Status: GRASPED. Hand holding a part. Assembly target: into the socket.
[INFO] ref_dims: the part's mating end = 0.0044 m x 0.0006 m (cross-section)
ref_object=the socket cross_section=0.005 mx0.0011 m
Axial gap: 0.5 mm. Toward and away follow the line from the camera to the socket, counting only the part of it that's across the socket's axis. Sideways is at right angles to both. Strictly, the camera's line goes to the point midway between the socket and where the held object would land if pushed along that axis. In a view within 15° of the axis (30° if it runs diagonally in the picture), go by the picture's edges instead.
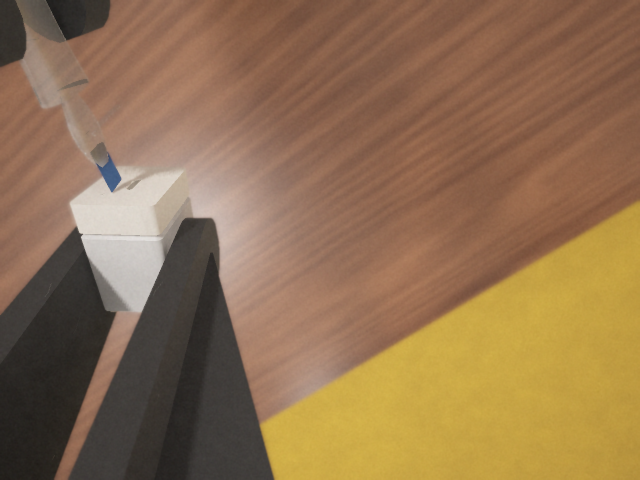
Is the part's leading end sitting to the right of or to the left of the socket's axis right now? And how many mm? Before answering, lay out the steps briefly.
Leading end at (115, 186), socket at (133, 183)
Gap along the axis ≈ 0.5 mm
Pushed straight in, it lands at (116, 188)
Its miss has a component of 17.9 px to the left
Scale that way ≈ 6.03 px/mm
Offset = 17.9 / 6.03 = 3.0 mm
So: left, 3.0 mm

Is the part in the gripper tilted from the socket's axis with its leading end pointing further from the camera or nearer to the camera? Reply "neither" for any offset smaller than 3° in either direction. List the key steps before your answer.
If it were straight, the part would be seen about 69° from end-on
It's seen about 63° from end-on
Its back end leans 69 - 63 = 6° nearer to the camera, so its leading end points further from the camera
So: further

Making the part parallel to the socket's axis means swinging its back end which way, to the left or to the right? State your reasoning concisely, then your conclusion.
Leading end at (115, 186)
20 mm back along its center line: (55, 71)
If it were straight, that would be at (83, 65)
The difference has a component of 29.2 px to the left
At about 7.64 px/mm, that's 29.2 / 7.64 = 3.8 mm
Its back end leans asin(3.8 / 20) = 11° that way, so its leading end points to the right
So: right
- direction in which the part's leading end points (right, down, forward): [0.10, 0.75, 0.66]
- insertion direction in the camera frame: [-0.02, 0.86, 0.51]
